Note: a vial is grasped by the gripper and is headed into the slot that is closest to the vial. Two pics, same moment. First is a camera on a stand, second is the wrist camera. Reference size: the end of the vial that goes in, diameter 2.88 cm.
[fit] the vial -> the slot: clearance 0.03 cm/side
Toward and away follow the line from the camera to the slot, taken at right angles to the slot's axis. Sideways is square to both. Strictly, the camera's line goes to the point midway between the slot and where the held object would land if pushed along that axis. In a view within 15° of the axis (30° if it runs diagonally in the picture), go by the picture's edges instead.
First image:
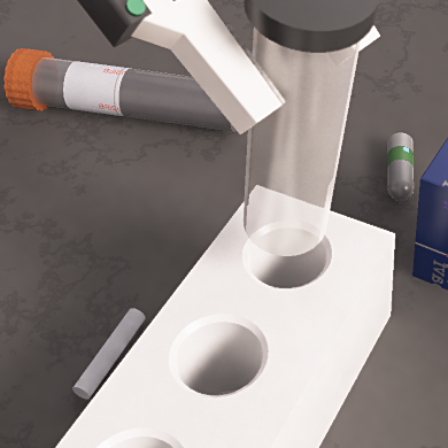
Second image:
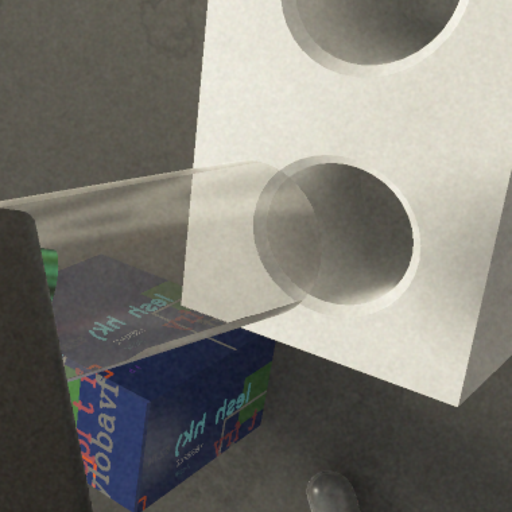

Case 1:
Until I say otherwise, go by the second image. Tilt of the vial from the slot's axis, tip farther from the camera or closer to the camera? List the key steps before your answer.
Tip at (254, 238)
30 mm back along its center line: (132, 267)
If it were straight, that would be at (154, 284)
The difference has a component of 13.6 px farther from the camera
At about 4.74 px/mm, that's 13.6 / 4.74 = 2.9 mm
Its tail end leans asin(2.9 / 30) = 6° that way, so its tip points closer to the camera
=> closer
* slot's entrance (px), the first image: (287, 253)
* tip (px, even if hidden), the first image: (284, 222)
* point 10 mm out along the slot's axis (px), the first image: (285, 236)
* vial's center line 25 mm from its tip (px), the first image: (290, 178)
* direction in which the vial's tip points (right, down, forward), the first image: [-0.14, 0.60, 0.79]
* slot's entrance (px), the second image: (330, 237)
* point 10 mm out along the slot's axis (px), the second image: (305, 250)
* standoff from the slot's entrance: 24.0 mm
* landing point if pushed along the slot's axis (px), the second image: (317, 208)
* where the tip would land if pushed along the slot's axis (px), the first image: (288, 266)
